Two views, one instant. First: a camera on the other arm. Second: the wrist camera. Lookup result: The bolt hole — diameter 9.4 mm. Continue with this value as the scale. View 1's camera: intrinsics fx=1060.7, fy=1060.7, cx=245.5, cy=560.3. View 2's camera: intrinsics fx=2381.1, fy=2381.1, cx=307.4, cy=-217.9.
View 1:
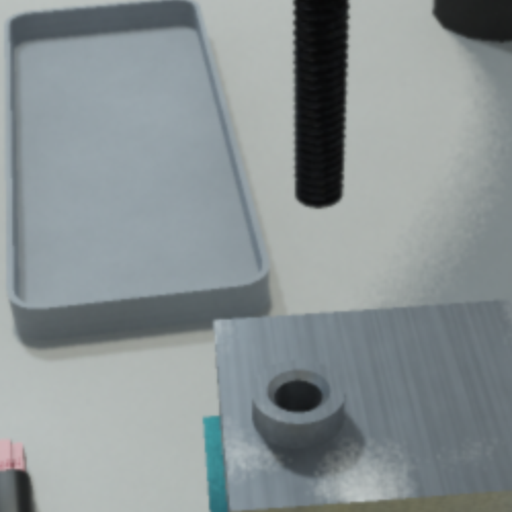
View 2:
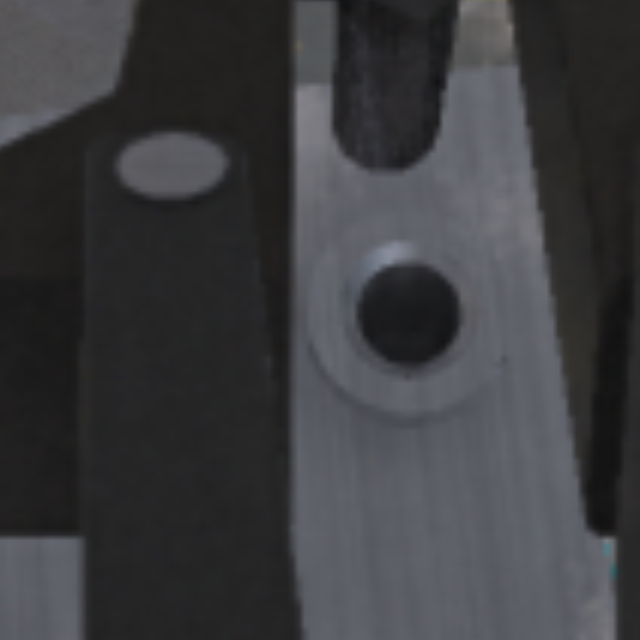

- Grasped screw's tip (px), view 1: [318, 195]
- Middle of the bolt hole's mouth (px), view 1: [298, 390]
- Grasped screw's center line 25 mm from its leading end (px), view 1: [321, 37]
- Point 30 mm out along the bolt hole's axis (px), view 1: [300, 259]
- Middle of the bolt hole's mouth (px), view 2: [409, 309]
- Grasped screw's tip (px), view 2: [385, 123]
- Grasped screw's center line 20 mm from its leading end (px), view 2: [395, 29]
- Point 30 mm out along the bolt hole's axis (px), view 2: [419, 217]
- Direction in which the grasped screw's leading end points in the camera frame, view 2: [0.00, 0.44, 0.90]
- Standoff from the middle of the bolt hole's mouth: 44.1 mm
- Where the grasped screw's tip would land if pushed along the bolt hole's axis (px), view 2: [377, 274]
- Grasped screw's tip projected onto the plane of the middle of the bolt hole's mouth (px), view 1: [313, 401]
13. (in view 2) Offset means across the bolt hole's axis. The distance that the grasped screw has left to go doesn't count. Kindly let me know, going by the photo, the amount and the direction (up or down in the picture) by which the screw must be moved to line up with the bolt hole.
Down, 3.1 mm
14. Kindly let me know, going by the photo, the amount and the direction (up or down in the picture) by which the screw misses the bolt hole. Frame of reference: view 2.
Up, 3.1 mm
